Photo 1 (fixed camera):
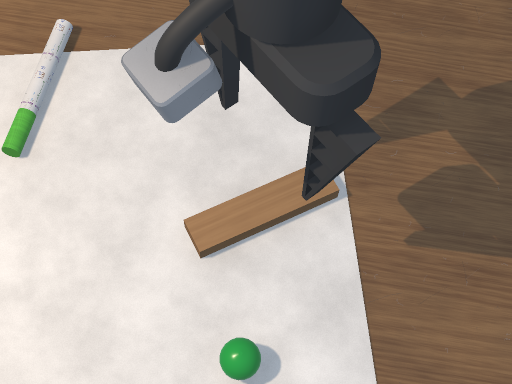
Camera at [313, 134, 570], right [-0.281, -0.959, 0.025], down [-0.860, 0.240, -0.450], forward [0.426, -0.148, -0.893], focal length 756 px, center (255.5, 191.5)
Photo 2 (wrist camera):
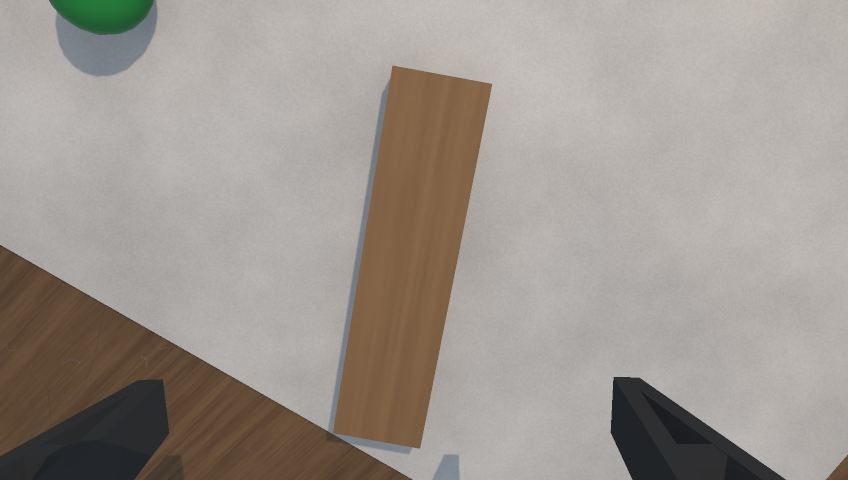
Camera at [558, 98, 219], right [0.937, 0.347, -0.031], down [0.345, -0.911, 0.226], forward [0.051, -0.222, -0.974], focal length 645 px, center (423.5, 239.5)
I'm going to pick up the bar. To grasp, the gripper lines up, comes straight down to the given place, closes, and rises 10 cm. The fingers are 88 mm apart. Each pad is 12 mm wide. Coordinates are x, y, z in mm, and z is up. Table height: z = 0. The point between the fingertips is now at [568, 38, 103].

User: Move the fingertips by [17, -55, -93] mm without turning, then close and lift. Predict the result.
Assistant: It's held firmly, and lifts cleanly.

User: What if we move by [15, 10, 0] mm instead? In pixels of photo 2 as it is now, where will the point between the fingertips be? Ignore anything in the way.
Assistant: [475, 388]
